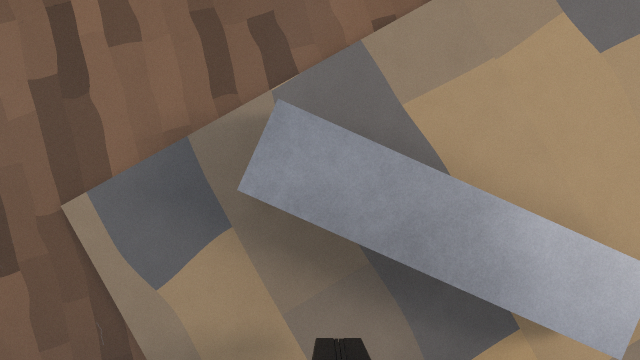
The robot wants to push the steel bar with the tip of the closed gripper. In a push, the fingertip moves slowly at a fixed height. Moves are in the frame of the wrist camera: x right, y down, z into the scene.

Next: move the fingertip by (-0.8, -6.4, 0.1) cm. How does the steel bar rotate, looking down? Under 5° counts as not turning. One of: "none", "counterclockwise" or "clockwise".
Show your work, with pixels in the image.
The push goes from (338, 352) to (313, 162).
In the image, it goes mostly up.
The center of mass is at (437, 226). Projected to the push's height, it's at (442, 227).
The push's line passes left of the center of mass.
Pushing up, left of the center of mass, turns it clockwise.
Answer: clockwise
